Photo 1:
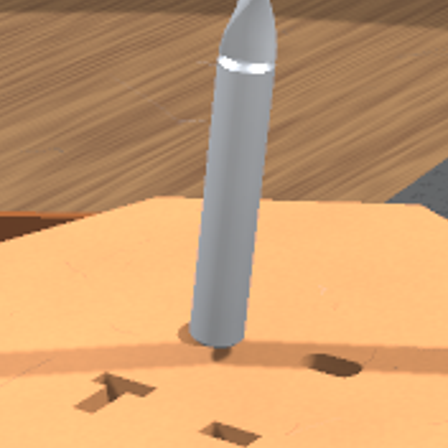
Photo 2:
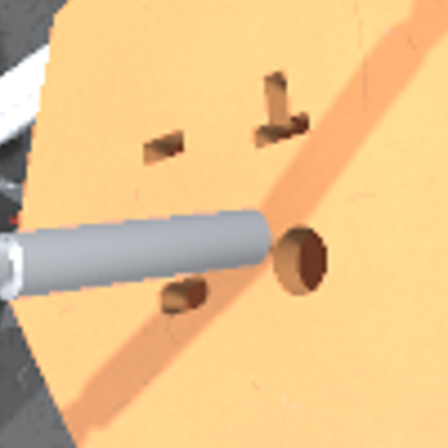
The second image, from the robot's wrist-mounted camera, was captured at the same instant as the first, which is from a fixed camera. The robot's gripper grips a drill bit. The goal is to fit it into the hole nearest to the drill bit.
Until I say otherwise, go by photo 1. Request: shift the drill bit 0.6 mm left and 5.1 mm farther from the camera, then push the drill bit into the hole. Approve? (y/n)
No. Swing the drill bit's tail end 11° left and 4° farther from the camera, pivoting on its leading end. Then make that move, and slide it straight in.
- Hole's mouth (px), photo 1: [210, 331]
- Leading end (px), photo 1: [216, 337]
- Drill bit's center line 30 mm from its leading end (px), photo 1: [245, 68]
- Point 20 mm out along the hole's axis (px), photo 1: [190, 154]
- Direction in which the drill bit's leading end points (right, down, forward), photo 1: [-0.11, 0.93, 0.36]
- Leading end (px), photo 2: [255, 236]
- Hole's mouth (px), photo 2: [300, 260]
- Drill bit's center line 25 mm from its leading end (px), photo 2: [58, 260]
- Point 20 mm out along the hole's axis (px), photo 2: [172, 255]
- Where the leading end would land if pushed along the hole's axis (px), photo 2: [265, 237]
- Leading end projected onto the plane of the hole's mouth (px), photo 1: [218, 352]
